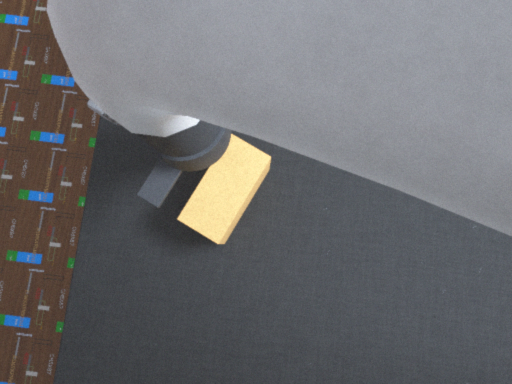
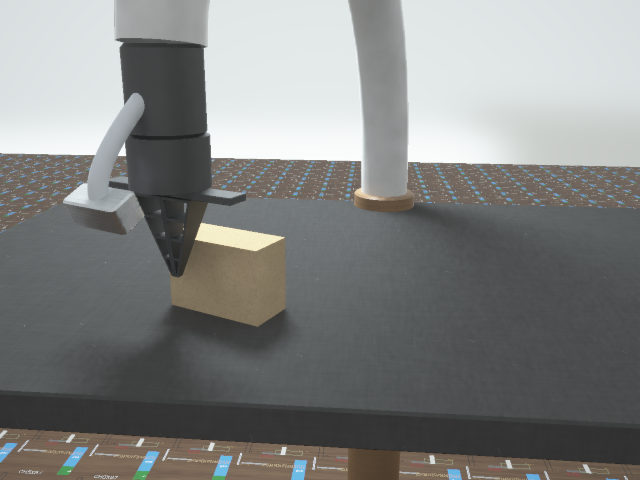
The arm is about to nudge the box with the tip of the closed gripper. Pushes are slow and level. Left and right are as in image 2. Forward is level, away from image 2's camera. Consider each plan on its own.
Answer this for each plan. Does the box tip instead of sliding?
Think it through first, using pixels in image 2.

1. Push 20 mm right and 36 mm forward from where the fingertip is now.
Center of mass: (227, 271)
Path: (177, 275) to (208, 261)
The push is 38 mm up, and the edge of the base is 26 mm past the center of mass.
Tipping takes table friction over about 0.7, and most tables have less.
Answer: No

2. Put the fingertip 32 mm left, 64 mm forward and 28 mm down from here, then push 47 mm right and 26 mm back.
Center of mass: (227, 271)
Path: (160, 279) to (204, 290)
The push is 10 mm up, and the edge of the base is 47 mm past the center of mass.
Tipping takes table friction over about 4.7, and most tables have less.
Answer: No

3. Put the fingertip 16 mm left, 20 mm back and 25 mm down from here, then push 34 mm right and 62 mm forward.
Center of mass: (227, 271)
Path: (153, 312) to (208, 285)
The push is 13 mm up, and the edge of the base is 26 mm past the center of mass.
Tipping takes table friction over about 2.0, and most tables have less.
Answer: No
